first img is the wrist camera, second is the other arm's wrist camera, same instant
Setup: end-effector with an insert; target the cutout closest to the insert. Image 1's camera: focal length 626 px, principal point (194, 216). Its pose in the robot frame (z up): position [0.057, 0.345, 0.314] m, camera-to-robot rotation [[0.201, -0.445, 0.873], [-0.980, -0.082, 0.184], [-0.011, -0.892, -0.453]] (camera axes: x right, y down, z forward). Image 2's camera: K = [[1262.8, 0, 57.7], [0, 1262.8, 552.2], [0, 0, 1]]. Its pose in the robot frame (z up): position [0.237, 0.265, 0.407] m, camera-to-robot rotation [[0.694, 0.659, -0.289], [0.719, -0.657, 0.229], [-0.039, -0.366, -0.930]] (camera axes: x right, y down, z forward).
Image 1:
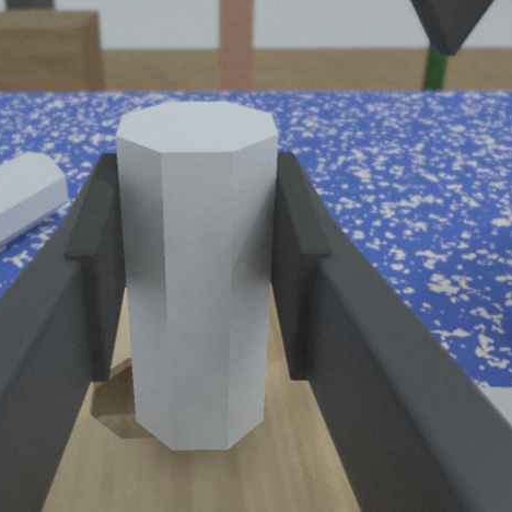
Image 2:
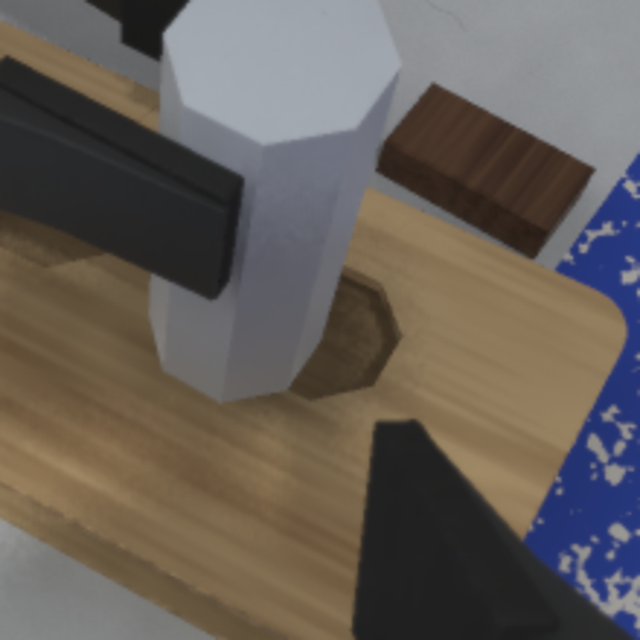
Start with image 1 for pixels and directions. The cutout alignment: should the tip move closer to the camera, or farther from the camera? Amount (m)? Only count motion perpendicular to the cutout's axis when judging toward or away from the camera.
0.0116 m farther
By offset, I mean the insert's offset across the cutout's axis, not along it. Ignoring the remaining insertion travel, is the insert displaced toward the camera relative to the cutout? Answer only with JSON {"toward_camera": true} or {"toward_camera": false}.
{"toward_camera": true}
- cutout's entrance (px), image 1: (148, 394)
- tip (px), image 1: (199, 401)
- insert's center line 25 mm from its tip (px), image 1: (198, 314)
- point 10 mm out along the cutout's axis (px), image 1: (147, 363)
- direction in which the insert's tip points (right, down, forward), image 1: [0.01, 0.89, 0.45]
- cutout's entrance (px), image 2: (317, 326)
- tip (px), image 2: (234, 327)
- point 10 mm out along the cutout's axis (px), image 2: (325, 296)
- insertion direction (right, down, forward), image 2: [0.04, 0.37, 0.93]
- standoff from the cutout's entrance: 0.0076 m
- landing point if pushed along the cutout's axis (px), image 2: (230, 349)
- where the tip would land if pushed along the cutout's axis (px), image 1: (199, 425)
